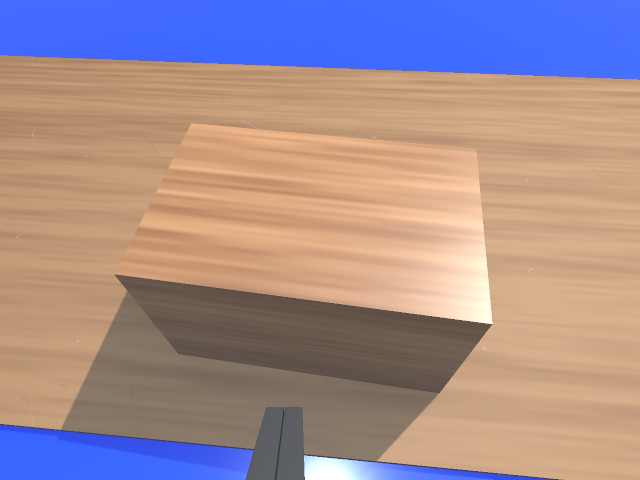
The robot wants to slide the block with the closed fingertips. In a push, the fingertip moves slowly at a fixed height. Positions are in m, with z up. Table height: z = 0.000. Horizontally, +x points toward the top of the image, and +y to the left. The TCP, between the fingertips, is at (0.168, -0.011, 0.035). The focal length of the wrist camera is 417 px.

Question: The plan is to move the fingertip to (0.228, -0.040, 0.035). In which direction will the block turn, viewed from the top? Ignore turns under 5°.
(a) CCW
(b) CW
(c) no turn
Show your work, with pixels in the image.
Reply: The push goes from (285, 438) to (384, 240).
In the image, it goes mostly up.
The center of mass is at (316, 259). Projected to the push's height, it's at (315, 247).
The push's line passes right of the center of mass.
Pushing up, right of the center of mass, turns it counterclockwise.
Answer: a

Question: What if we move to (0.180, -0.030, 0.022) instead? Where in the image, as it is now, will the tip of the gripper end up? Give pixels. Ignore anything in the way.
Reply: (359, 403)

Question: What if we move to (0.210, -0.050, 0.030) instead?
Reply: (419, 296)
